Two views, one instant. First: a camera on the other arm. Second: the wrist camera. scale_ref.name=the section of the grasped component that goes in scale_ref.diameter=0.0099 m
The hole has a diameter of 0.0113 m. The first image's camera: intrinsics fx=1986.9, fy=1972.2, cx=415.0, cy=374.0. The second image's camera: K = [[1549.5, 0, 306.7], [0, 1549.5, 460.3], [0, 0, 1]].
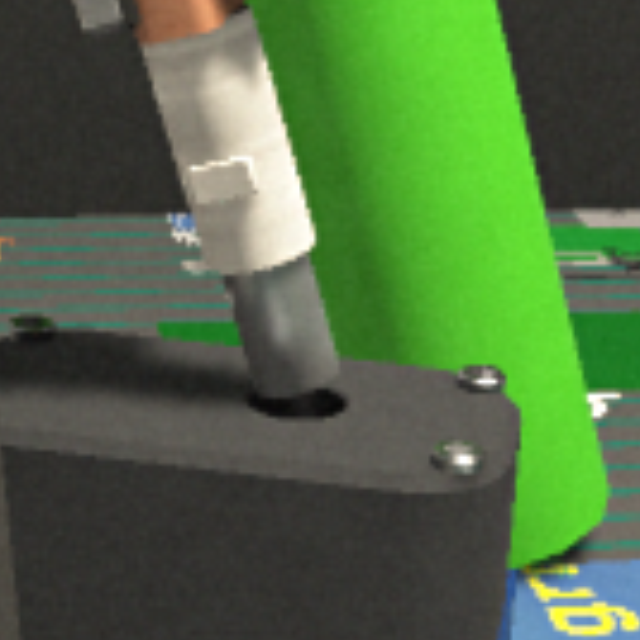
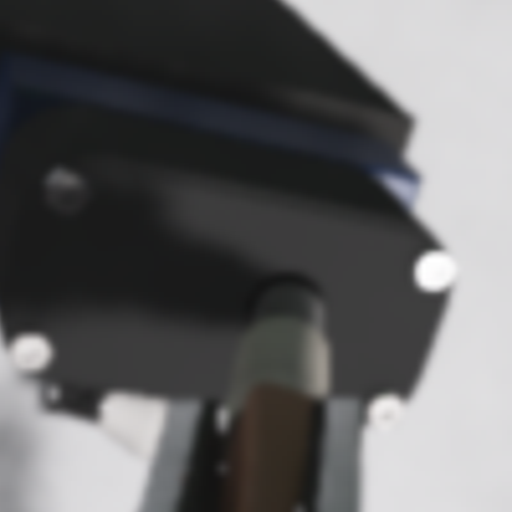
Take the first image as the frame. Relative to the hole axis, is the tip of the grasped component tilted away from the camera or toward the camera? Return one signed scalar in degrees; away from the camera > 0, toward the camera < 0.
0

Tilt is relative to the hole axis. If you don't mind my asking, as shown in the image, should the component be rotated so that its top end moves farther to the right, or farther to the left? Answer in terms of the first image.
Its top end should move 17° farther to the right.
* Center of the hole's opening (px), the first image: (297,399)
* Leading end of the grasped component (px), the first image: (298,380)
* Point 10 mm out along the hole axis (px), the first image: (301,317)
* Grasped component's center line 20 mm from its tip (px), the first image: (251,217)
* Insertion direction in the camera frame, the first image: [-0.06, 0.93, 0.37]
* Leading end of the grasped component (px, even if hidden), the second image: (289,315)
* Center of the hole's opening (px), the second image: (285,309)
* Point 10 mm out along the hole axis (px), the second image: (302,337)
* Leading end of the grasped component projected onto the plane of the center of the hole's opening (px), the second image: (285,309)
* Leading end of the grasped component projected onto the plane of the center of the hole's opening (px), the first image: (297,399)
